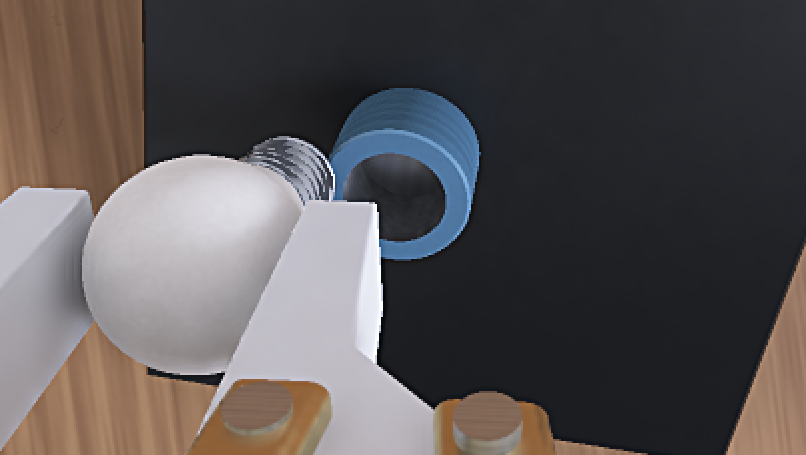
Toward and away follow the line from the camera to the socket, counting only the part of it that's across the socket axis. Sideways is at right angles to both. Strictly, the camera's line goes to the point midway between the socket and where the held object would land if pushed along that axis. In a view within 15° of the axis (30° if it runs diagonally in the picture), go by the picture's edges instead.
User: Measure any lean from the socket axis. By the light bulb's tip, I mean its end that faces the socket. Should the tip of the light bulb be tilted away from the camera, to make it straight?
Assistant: No
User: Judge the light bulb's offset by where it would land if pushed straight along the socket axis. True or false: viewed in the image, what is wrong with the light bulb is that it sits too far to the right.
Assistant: False
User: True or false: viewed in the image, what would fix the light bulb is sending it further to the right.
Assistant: True
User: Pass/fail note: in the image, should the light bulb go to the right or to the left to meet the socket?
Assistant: To the right
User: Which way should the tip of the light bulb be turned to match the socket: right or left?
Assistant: Left
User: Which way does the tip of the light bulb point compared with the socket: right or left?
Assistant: Right
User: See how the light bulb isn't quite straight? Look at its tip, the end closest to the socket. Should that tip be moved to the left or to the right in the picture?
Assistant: Left
